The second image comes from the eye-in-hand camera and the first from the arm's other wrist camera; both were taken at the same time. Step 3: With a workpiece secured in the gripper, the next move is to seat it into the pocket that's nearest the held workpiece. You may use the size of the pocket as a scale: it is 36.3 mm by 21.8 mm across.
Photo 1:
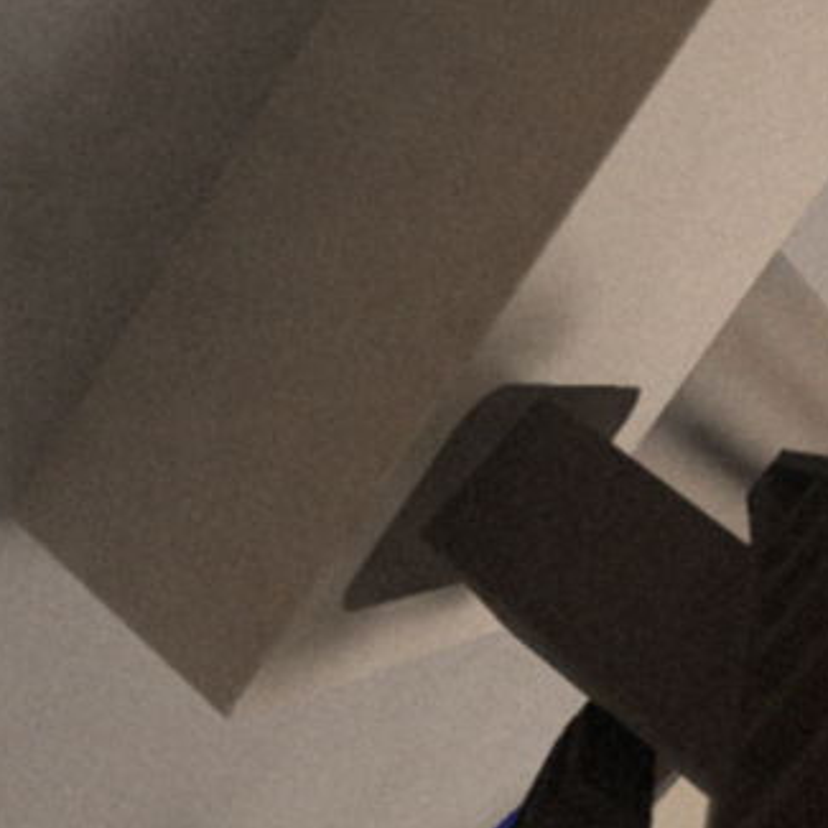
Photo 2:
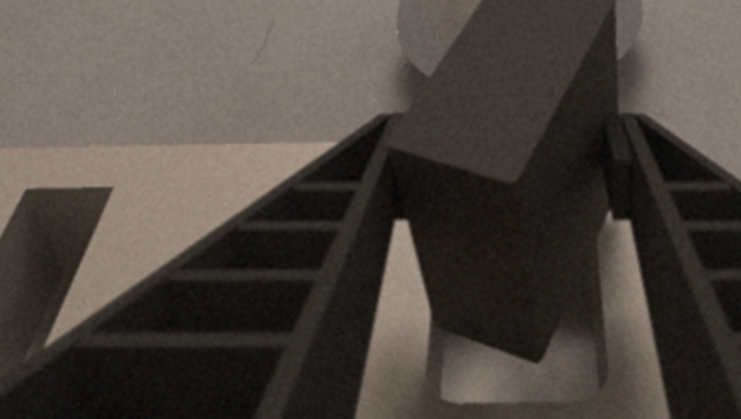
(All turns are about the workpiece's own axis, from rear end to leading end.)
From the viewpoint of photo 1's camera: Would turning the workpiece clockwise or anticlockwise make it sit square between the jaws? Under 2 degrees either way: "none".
anticlockwise
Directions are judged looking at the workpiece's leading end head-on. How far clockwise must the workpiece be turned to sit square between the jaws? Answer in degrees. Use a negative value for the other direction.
24
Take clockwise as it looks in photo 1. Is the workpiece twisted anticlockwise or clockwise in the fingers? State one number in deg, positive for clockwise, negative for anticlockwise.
24
